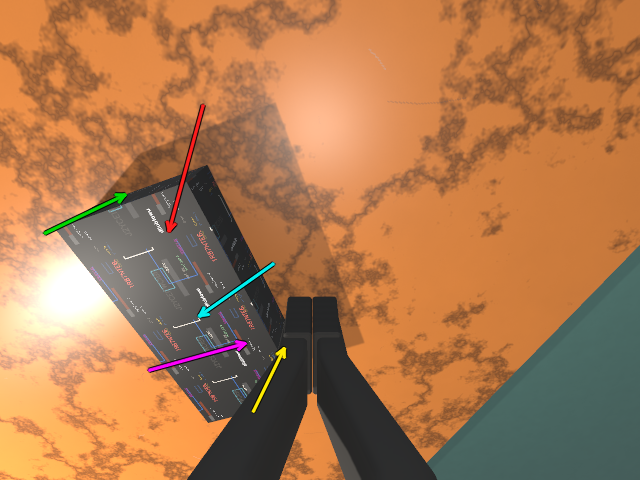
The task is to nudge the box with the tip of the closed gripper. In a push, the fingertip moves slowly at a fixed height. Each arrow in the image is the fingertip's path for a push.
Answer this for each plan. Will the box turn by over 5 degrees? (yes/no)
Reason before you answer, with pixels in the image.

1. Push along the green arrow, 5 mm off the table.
Center of mass: [207, 309]
Path: [45, 233] to [124, 194]
Looking along the push, its line passes 89 mm left of the center of mass.
Pushing on the left turns it clockwise.
Answer: yes
